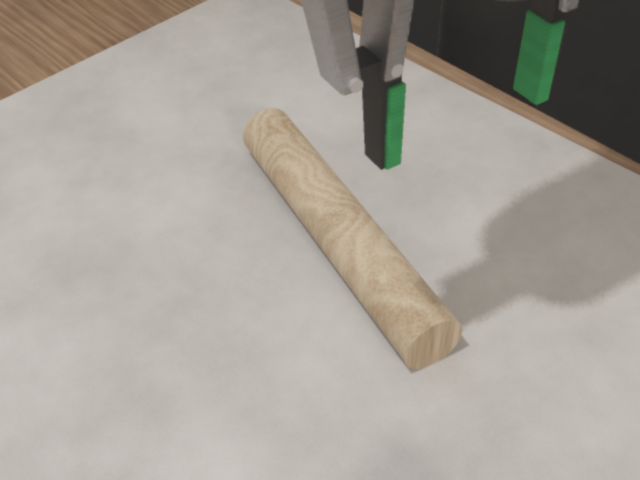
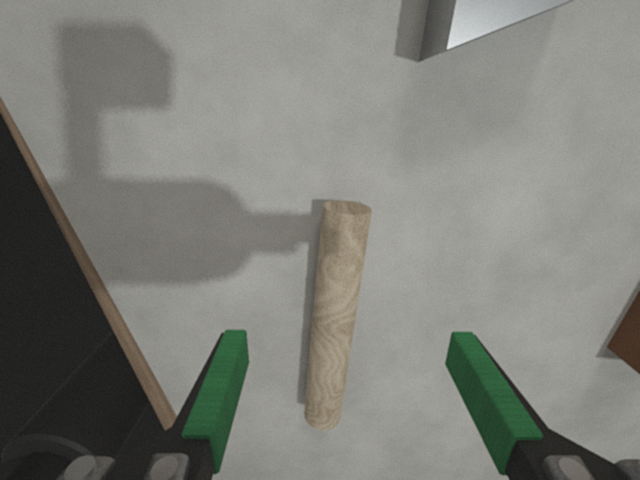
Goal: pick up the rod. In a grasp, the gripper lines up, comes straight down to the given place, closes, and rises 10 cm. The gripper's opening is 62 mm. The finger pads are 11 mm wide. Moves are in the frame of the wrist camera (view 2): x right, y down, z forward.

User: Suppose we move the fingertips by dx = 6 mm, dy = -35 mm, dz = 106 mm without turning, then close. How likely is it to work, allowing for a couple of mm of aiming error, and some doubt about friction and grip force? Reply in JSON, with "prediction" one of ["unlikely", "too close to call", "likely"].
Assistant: {"prediction": "too close to call"}

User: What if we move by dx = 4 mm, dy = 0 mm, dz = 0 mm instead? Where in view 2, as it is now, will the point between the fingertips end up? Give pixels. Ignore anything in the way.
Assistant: [361, 347]

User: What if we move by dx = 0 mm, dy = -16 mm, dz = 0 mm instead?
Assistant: [348, 295]

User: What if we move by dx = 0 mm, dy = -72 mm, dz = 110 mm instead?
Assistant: [333, 180]
